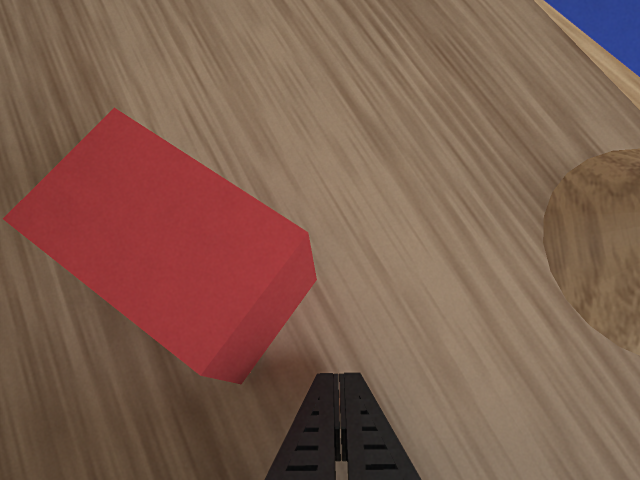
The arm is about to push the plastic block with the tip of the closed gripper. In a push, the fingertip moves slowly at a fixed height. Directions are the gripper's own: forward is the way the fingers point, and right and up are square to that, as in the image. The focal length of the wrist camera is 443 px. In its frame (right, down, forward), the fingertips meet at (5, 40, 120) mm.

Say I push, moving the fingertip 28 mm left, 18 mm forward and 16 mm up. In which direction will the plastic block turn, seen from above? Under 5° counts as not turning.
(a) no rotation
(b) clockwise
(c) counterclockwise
a
